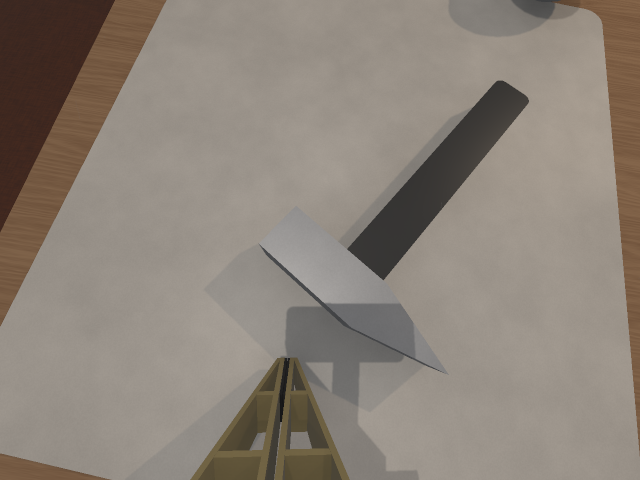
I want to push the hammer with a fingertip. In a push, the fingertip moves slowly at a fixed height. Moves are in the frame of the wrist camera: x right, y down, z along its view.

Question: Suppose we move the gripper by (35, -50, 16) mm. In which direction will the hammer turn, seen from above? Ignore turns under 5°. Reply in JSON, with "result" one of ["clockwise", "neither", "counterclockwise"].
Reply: {"result": "neither"}

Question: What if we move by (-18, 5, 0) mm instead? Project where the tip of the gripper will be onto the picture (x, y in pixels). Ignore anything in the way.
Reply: (254, 378)

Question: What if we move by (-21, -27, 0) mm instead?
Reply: (249, 320)
